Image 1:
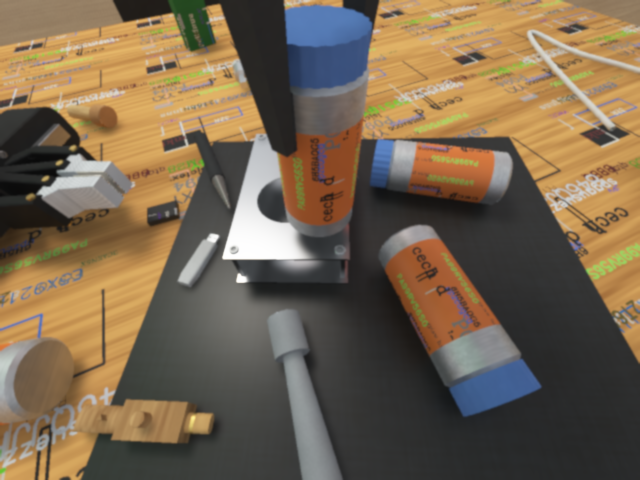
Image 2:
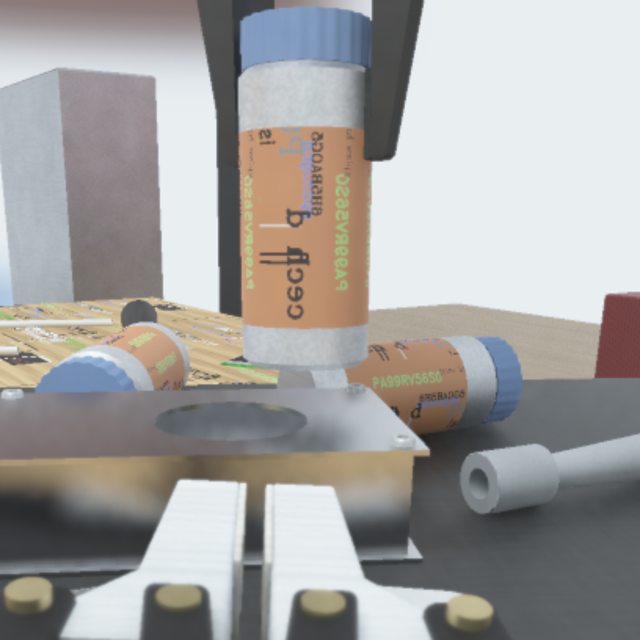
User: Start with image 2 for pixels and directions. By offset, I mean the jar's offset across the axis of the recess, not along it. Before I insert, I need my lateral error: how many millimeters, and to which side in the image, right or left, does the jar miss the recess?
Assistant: 21.5 mm, right

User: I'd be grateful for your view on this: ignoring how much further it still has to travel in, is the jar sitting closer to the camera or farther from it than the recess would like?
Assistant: farther

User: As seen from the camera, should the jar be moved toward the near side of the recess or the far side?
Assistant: near

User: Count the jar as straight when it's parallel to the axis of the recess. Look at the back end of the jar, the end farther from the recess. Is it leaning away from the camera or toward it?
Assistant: Away

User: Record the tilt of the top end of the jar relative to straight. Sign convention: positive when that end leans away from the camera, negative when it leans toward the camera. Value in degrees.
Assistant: 2°

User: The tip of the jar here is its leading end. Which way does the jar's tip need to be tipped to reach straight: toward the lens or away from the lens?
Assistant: Away from the lens, by 2°.
